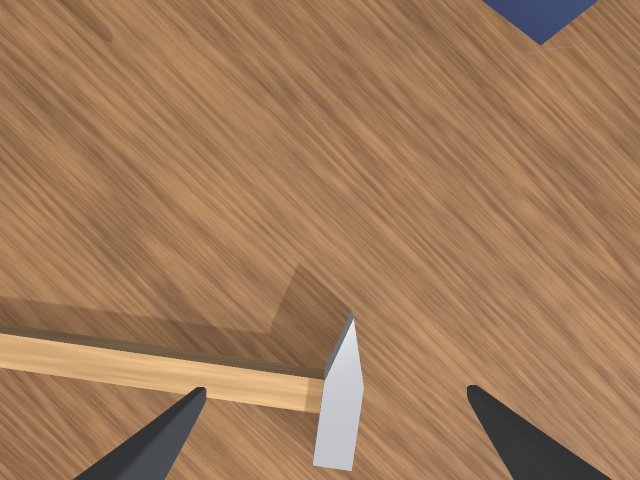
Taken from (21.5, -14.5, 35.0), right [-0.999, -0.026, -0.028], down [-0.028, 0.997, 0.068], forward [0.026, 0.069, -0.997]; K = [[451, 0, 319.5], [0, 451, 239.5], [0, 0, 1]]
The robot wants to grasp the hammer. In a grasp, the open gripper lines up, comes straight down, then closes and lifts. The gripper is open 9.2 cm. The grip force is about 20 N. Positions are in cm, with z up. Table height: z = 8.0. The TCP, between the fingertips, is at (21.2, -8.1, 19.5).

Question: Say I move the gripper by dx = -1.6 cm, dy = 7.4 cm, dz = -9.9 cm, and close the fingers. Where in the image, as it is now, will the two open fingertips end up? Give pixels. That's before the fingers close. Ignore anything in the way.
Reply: (279, 448) and (437, 448)

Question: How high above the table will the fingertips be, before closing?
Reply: 1.6 cm

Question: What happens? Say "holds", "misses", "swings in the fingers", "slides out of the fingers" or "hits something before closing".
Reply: holds

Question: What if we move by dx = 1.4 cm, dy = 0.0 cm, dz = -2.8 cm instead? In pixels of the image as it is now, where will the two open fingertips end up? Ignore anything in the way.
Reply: (191, 365) and (411, 363)

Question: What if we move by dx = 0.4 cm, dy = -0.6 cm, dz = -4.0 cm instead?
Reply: (222, 343) and (430, 341)
